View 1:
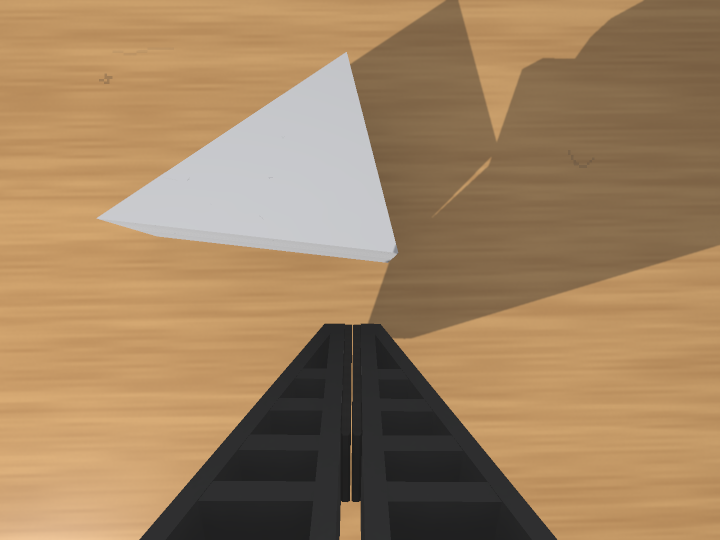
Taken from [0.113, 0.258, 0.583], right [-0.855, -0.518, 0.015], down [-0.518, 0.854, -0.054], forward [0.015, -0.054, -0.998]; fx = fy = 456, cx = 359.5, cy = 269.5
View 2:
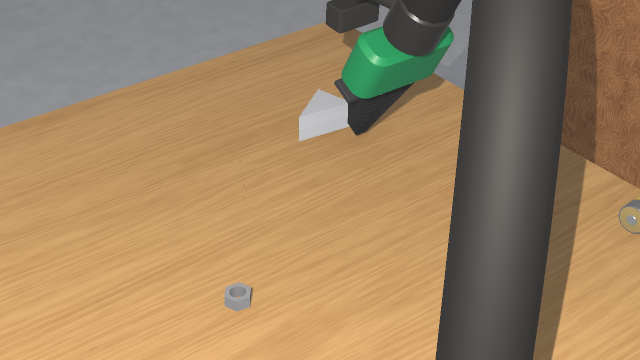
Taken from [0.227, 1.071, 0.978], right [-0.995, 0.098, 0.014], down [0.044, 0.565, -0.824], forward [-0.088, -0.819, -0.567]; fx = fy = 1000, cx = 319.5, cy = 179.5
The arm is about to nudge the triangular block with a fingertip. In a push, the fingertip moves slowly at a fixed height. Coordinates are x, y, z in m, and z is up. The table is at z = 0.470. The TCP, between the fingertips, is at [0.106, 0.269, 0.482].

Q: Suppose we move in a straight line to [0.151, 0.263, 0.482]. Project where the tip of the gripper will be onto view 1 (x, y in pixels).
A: [193, 228]

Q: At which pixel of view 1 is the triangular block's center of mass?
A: [290, 189]

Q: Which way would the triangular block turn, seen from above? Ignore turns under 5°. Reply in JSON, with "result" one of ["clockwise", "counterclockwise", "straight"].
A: {"result": "clockwise"}

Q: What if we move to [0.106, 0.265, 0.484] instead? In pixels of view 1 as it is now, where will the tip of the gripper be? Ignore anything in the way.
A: [361, 339]
